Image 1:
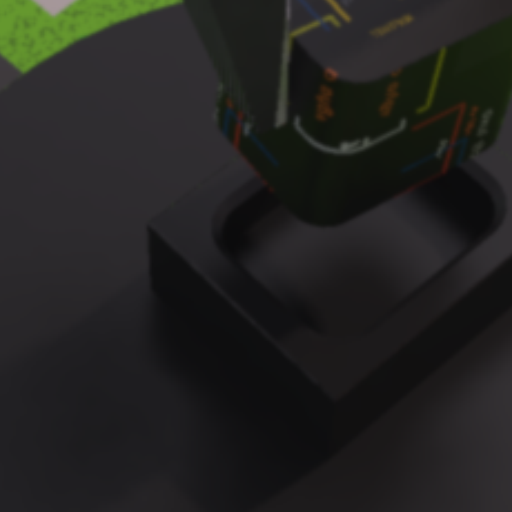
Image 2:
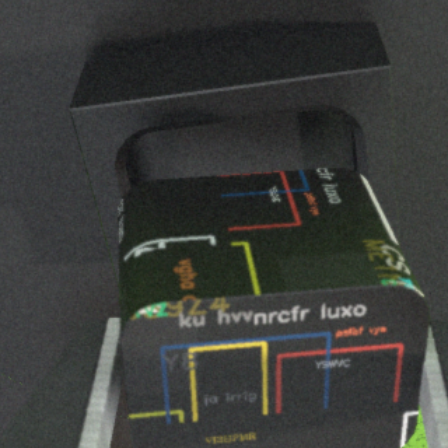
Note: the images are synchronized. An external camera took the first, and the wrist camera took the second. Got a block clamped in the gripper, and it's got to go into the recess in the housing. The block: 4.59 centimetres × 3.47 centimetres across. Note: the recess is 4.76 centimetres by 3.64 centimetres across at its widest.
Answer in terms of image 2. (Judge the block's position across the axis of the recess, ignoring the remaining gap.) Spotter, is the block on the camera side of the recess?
Yes
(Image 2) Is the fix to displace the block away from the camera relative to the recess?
Yes
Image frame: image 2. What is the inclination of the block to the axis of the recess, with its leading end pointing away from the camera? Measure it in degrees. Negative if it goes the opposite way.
1
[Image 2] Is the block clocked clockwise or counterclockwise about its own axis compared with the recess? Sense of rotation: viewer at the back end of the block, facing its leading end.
clockwise
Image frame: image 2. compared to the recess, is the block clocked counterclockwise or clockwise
clockwise
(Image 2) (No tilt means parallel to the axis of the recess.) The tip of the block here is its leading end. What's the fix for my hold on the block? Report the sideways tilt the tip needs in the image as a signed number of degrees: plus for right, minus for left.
6°
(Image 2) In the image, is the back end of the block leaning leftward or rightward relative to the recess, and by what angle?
Rightward, 6°
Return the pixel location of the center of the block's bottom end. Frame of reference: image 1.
(357, 122)
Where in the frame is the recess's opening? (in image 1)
(359, 214)
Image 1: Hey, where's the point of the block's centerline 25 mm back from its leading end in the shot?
(379, 26)
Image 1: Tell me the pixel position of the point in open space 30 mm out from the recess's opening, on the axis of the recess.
(371, 121)
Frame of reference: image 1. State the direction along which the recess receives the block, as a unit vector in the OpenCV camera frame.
[-0.02, 0.51, 0.86]
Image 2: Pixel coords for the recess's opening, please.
(247, 204)
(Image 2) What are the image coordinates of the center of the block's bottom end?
(247, 257)
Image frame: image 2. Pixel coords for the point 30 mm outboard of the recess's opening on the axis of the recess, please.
(249, 285)
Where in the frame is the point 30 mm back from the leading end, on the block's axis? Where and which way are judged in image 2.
(270, 356)
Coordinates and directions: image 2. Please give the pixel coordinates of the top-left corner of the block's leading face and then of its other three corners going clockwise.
(113, 181), (374, 164), (363, 322), (131, 342)
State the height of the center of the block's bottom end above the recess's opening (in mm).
26.1 mm
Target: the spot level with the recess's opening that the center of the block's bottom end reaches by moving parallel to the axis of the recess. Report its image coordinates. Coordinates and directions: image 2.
(246, 189)
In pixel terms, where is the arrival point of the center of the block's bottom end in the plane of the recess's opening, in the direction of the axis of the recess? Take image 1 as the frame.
(348, 202)
